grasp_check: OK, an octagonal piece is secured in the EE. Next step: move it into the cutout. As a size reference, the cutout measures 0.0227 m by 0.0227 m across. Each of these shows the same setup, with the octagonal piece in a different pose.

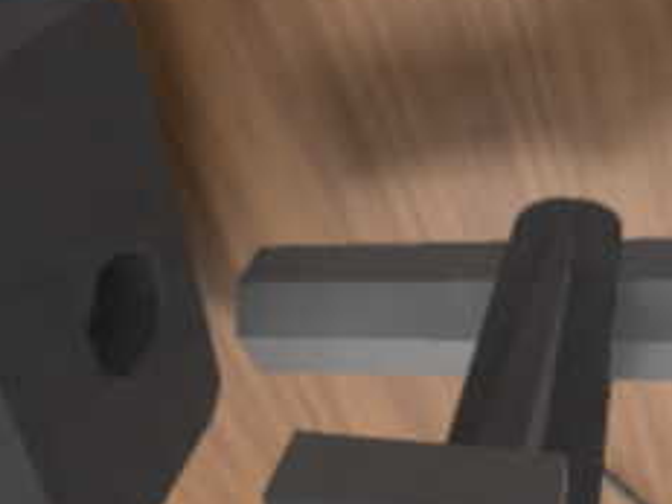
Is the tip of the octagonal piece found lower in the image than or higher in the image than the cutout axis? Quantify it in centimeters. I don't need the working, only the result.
Higher, 0.26 cm
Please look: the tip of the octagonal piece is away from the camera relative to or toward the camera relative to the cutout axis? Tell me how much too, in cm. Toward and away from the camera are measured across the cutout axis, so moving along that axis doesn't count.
Away, 0.39 cm
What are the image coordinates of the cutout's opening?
(130, 311)
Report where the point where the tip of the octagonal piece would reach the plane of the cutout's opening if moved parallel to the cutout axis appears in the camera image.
(143, 297)

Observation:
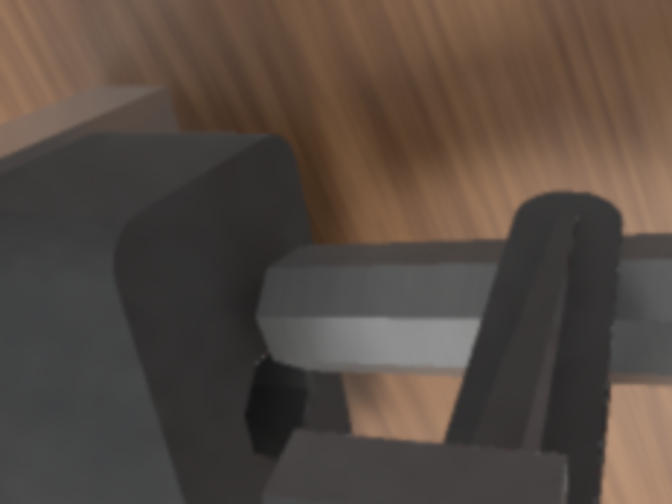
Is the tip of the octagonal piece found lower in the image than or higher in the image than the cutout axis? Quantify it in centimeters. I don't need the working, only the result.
Higher, 1.86 cm
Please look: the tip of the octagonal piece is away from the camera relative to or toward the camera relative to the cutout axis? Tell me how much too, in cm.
Toward, 1.32 cm
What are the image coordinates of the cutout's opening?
(282, 400)
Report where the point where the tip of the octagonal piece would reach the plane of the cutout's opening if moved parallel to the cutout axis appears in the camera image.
(257, 305)

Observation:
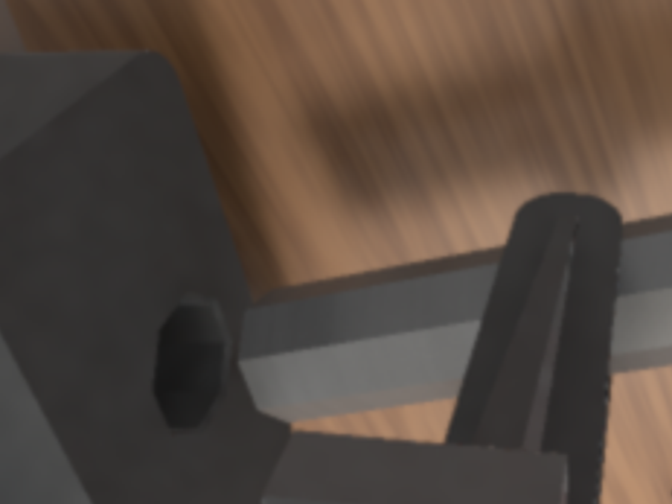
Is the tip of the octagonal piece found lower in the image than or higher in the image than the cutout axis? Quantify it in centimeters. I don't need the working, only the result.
Higher, 0.18 cm
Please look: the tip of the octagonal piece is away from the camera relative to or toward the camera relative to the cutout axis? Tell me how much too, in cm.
Away, 0.31 cm
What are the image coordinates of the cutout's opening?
(195, 364)
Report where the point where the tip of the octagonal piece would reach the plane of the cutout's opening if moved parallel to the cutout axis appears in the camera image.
(205, 354)

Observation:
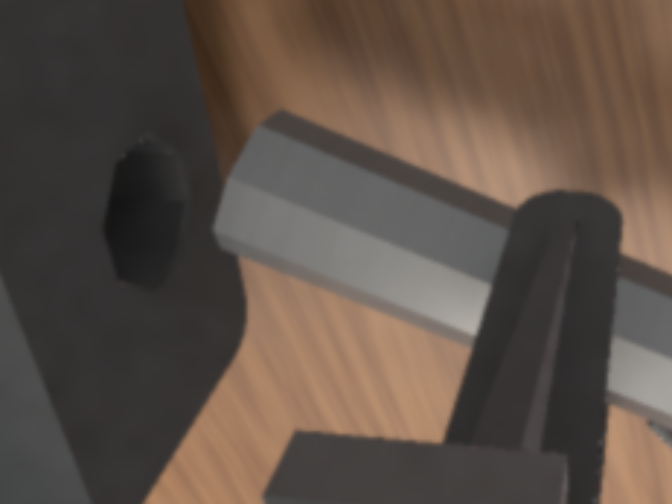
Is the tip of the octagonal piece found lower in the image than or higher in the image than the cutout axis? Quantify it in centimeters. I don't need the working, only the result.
Higher, 0.70 cm
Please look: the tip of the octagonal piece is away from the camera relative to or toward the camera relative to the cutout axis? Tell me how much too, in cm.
Away, 0.03 cm
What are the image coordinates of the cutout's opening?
(151, 214)
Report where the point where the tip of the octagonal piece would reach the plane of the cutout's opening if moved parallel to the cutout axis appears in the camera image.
(155, 170)

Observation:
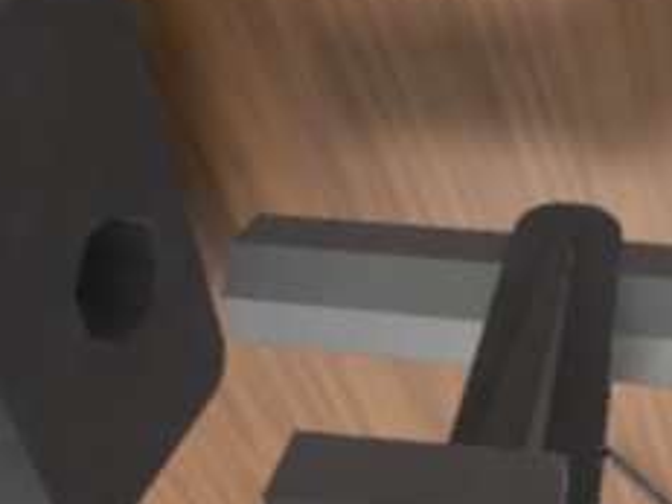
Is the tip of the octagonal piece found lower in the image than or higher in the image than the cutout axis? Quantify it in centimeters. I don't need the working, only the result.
Higher, 0.17 cm
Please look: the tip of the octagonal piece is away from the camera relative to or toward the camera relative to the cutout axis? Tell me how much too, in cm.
Toward, 0.18 cm
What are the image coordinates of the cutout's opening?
(123, 277)
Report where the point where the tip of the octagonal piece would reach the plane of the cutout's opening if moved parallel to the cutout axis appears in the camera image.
(118, 267)

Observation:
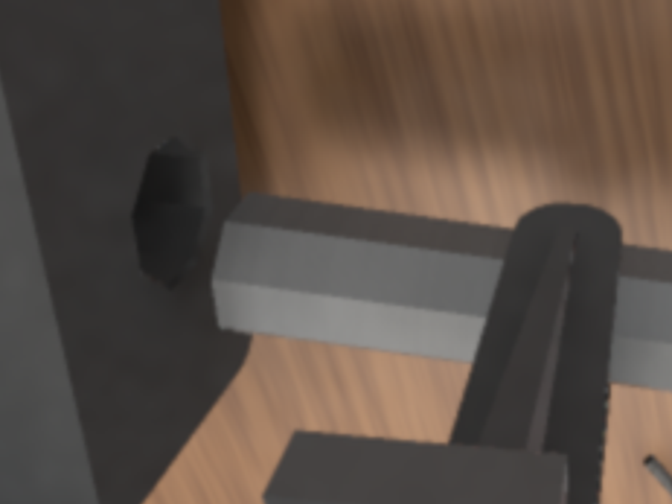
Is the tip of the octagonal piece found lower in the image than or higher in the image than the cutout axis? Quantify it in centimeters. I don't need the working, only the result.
Lower, 0.73 cm
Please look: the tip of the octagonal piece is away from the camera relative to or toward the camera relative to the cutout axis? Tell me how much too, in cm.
Away, 0.36 cm
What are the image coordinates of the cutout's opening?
(175, 211)
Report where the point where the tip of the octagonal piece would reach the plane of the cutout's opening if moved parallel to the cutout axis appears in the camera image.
(180, 256)

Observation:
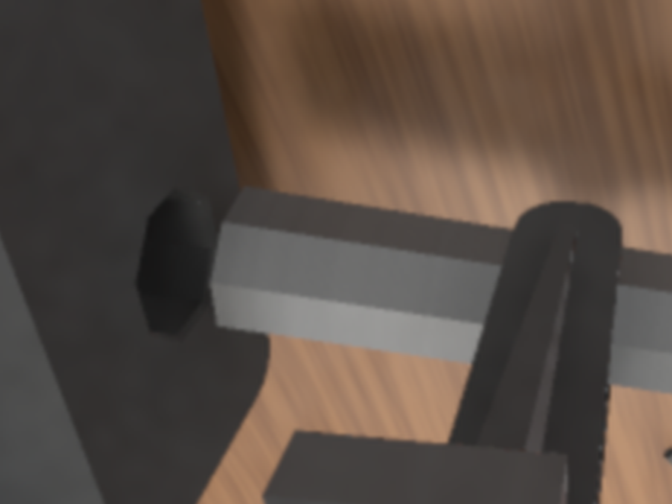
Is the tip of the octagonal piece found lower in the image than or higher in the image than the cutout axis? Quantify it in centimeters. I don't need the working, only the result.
Higher, 0.19 cm
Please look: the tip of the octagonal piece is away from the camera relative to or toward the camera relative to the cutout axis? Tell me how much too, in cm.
Away, 0.22 cm
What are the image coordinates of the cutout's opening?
(181, 263)
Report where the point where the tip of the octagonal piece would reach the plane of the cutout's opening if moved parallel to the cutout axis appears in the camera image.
(189, 252)

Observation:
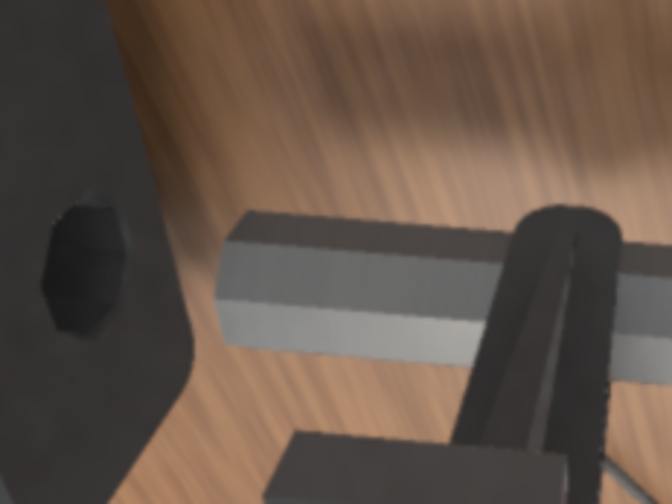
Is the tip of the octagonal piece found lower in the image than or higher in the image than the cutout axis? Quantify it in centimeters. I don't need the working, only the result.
0.00 cm
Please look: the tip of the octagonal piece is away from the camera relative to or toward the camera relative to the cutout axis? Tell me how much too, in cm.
0.00 cm
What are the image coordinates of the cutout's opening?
(91, 266)
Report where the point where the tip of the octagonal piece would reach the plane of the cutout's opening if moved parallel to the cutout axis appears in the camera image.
(91, 266)
